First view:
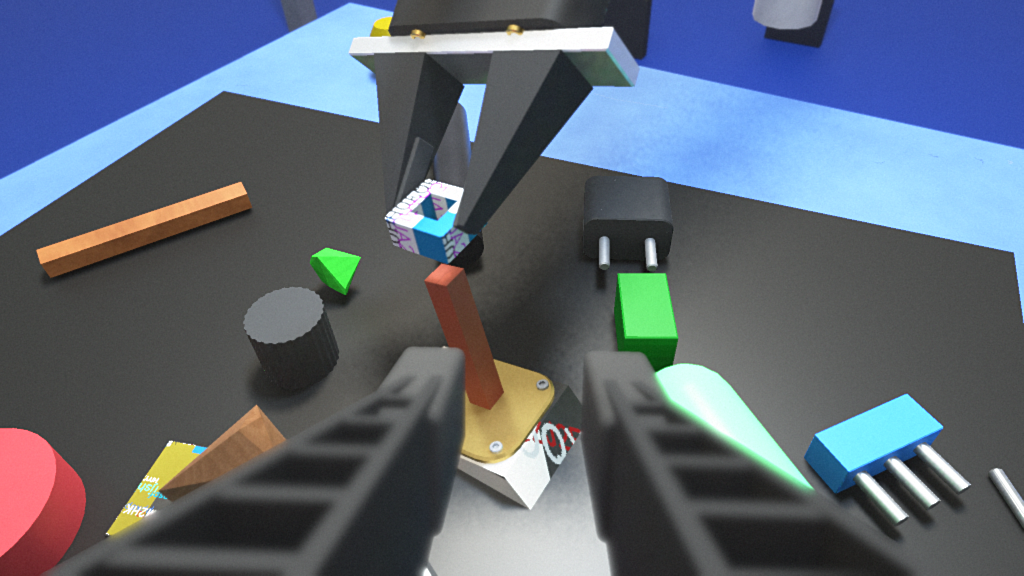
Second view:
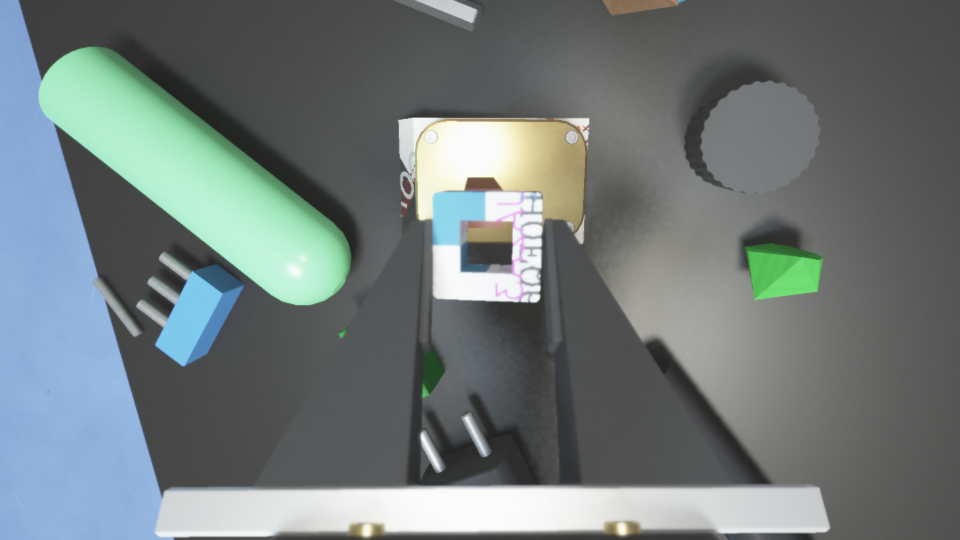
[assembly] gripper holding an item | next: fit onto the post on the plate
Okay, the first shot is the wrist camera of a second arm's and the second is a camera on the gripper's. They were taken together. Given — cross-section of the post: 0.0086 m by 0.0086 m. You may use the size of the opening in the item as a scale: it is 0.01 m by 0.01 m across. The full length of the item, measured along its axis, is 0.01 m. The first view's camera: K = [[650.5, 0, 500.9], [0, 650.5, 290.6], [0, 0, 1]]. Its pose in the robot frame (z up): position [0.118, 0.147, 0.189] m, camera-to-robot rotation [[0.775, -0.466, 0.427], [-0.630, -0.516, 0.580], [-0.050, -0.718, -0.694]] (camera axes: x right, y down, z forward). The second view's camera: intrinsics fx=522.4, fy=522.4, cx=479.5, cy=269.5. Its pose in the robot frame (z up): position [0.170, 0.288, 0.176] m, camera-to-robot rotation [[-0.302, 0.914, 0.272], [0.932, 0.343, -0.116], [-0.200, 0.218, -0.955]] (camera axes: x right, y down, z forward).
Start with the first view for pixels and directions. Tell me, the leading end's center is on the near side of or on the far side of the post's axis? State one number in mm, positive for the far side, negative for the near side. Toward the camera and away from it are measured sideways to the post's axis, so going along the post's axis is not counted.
4.8
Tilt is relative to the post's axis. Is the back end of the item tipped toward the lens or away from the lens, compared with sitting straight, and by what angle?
Toward the lens, 8°
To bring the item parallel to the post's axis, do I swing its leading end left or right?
right
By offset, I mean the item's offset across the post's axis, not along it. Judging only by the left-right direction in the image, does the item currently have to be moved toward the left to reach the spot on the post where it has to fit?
Yes
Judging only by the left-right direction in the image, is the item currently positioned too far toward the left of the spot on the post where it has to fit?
No
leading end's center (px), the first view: (440, 234)
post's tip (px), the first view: (443, 274)
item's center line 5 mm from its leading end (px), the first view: (437, 220)
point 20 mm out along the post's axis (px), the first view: (423, 216)
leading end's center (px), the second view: (491, 240)
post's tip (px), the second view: (483, 208)
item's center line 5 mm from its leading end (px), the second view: (489, 243)
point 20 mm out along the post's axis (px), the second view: (485, 220)
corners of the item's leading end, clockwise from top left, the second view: (442, 190), (543, 190), (540, 290), (443, 287)
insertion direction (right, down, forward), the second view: [-0.01, -0.22, 0.97]
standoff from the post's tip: 10.4 mm
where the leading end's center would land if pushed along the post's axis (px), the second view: (490, 232)
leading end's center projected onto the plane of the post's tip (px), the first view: (450, 263)
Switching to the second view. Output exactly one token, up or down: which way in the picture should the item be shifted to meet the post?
up
